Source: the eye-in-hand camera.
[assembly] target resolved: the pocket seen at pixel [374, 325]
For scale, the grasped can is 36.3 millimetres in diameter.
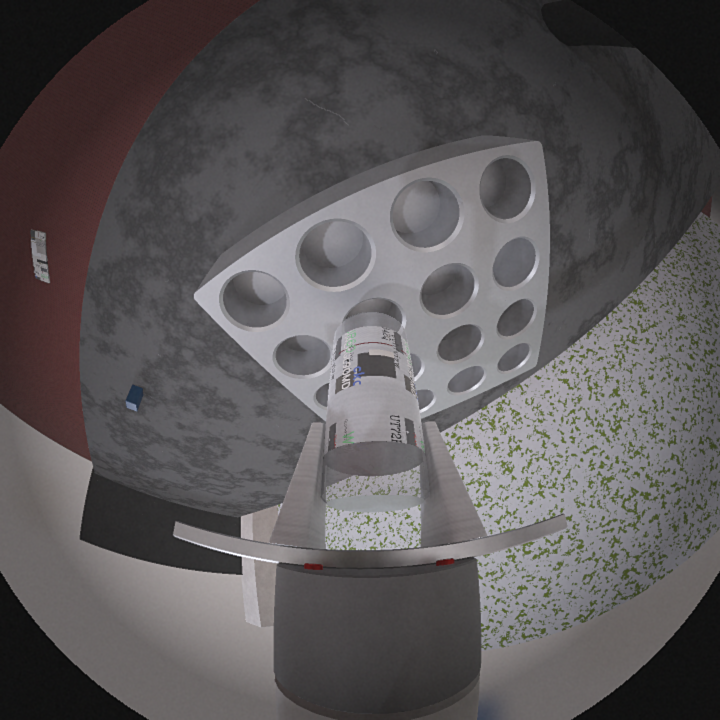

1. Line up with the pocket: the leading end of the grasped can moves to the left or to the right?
Right
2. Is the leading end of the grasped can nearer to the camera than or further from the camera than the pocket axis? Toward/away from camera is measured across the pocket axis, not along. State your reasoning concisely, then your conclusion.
Leading end at (370, 338), pocket at (374, 325)
Gap along the axis ≈ 30.8 mm
Pushed straight in, it lands at (360, 304)
Its miss has a component of 24.2 px nearer to the camera
Scale that way ≈ 1.28 px/mm
Offset = 24.2 / 1.28 = 18.9 mm
Answer: Nearer
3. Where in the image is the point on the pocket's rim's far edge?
(380, 346)
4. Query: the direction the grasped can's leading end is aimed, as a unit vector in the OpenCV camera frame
[0.00, -0.74, 0.68]
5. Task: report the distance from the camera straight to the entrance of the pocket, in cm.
16.7 cm
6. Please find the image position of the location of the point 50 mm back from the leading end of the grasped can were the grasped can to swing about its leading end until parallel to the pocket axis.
(394, 424)
